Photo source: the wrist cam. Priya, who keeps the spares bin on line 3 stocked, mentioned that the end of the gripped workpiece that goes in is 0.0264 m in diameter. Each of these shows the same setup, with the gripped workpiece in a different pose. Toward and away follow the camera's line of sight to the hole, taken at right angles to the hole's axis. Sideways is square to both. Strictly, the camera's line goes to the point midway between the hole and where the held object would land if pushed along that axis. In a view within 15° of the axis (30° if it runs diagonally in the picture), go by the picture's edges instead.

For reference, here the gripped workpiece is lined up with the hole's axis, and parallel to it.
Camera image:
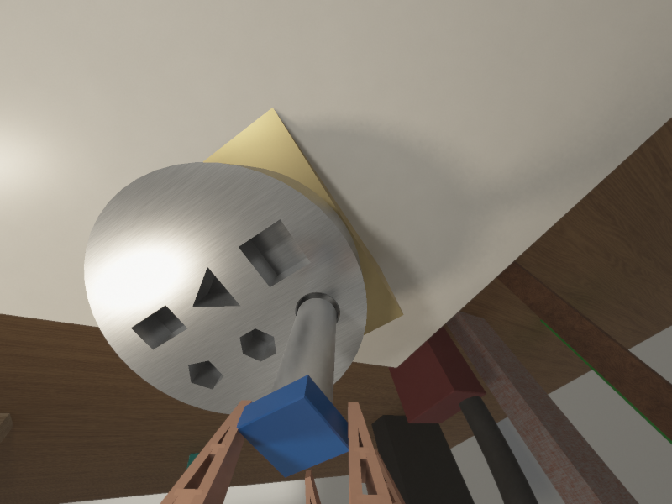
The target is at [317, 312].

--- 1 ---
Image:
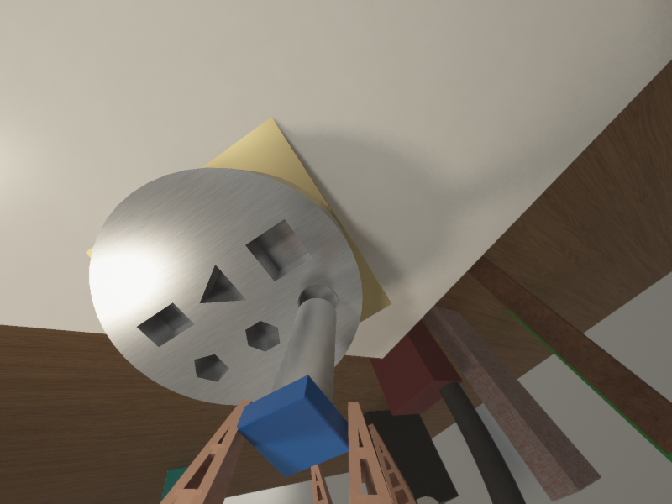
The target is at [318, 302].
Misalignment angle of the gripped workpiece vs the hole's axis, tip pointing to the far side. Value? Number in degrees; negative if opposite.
-0.4
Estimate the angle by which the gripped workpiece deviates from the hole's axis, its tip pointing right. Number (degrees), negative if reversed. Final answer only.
5.3
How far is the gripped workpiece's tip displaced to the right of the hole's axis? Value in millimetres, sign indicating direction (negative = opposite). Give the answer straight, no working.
-0.8

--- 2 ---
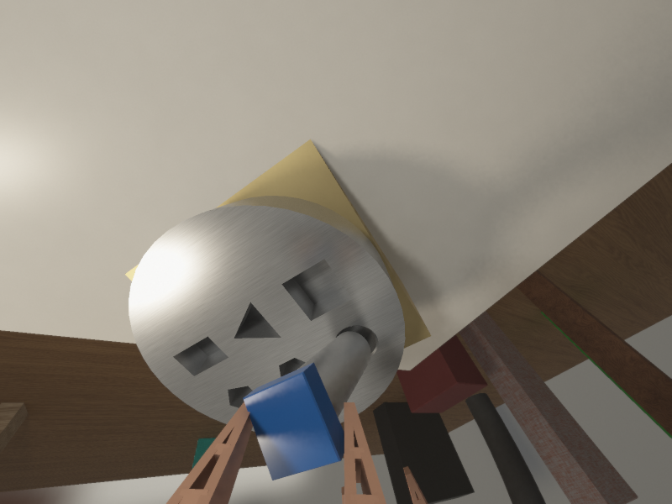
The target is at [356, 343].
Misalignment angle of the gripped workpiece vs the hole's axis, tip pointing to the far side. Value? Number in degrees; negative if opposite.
24.4
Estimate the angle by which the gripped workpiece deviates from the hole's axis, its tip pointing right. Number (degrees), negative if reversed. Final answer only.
17.3
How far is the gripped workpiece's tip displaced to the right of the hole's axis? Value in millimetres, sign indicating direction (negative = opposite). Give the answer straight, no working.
-3.6

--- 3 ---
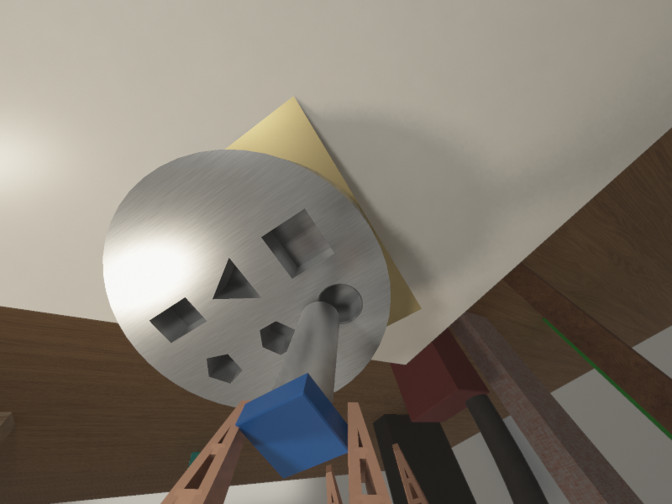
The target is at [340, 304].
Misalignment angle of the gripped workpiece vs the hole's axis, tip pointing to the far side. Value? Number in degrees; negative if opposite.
2.3
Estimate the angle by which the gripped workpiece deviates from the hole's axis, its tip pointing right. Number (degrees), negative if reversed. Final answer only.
2.1
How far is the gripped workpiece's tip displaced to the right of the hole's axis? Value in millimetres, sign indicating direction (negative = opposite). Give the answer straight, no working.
-12.4

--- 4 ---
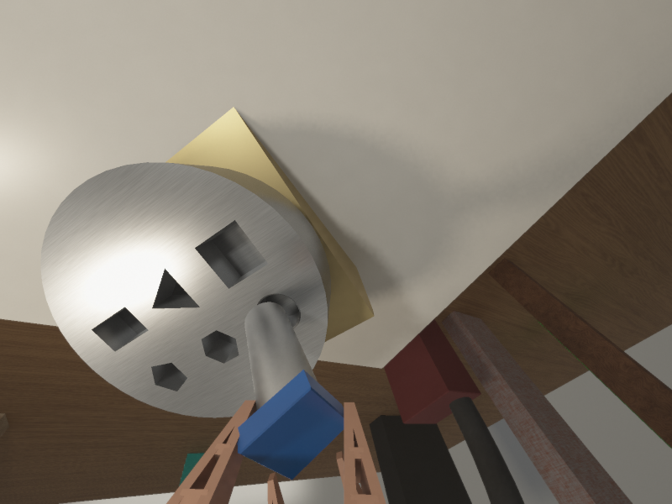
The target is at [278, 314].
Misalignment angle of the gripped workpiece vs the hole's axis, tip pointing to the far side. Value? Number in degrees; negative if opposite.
12.6
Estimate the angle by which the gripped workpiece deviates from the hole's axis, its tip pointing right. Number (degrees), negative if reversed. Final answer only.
-22.8
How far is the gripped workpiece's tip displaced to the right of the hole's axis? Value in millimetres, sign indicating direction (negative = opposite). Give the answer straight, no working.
-5.1

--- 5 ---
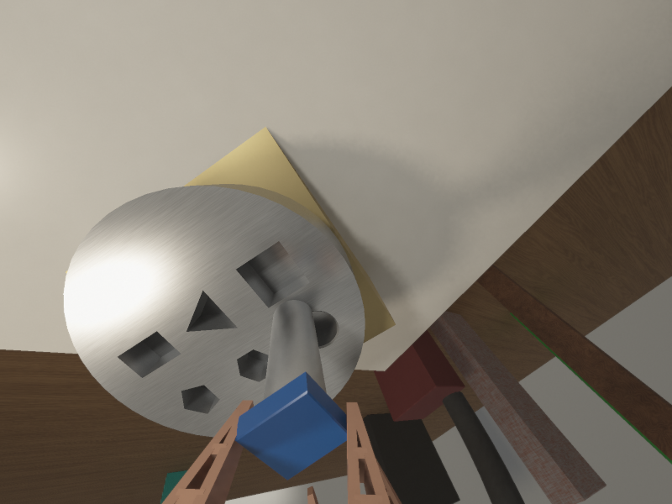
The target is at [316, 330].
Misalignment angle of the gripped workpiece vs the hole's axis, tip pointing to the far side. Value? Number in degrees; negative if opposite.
1.4
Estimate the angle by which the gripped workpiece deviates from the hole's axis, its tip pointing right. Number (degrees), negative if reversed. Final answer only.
-6.9
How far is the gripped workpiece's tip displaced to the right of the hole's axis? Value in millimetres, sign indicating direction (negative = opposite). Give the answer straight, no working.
-16.7

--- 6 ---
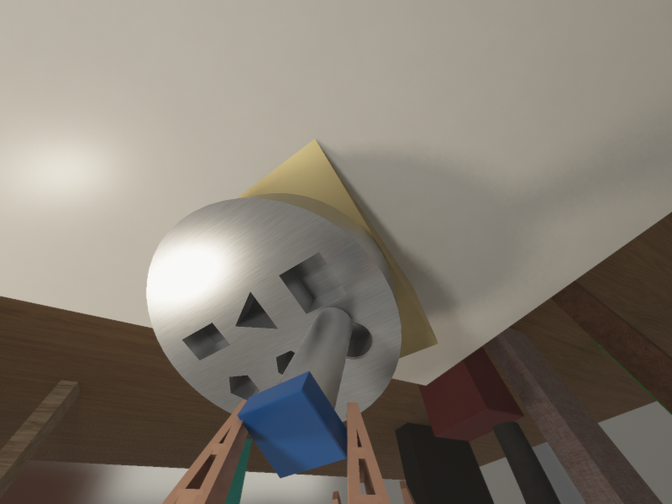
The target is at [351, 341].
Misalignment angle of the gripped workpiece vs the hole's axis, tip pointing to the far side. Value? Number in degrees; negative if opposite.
5.7
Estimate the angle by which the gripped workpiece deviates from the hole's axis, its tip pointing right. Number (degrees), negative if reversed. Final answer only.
2.6
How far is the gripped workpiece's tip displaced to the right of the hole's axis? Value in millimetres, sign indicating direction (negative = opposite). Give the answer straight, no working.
-14.1
